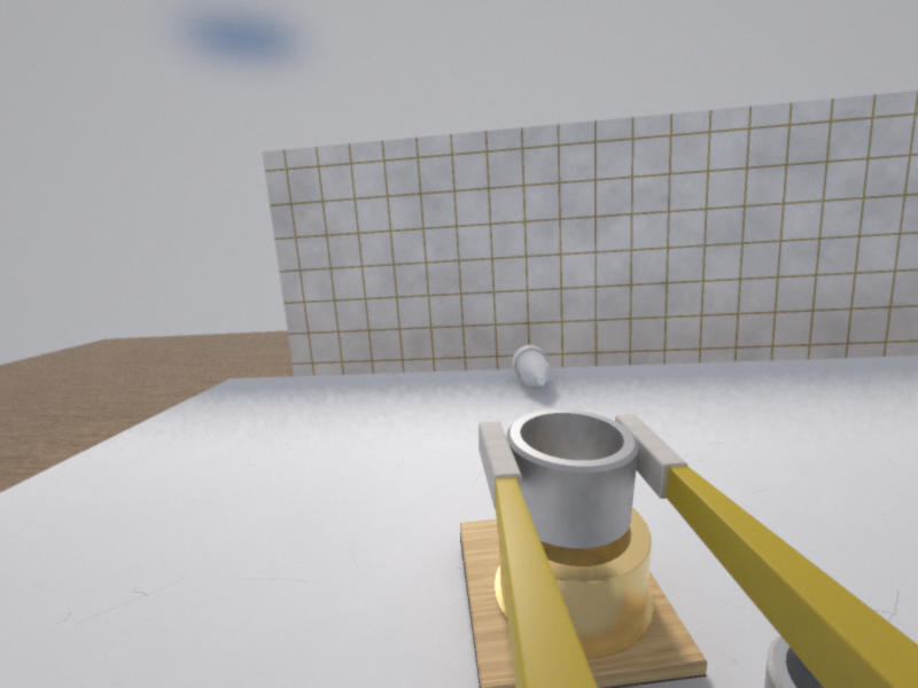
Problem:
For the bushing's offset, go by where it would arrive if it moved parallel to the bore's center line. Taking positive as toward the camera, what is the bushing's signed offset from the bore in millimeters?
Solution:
+12.4 mm

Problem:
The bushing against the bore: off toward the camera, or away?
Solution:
toward the camera

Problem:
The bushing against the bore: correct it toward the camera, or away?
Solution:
away

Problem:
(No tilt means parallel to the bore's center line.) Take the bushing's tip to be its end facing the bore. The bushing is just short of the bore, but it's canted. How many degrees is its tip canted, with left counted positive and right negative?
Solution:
+2°

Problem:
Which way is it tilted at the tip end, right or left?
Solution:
left

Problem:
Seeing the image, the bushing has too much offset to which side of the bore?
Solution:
The left

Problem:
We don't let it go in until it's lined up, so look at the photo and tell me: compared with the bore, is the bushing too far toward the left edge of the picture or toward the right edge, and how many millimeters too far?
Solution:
Toward the left edge, 1.8 mm
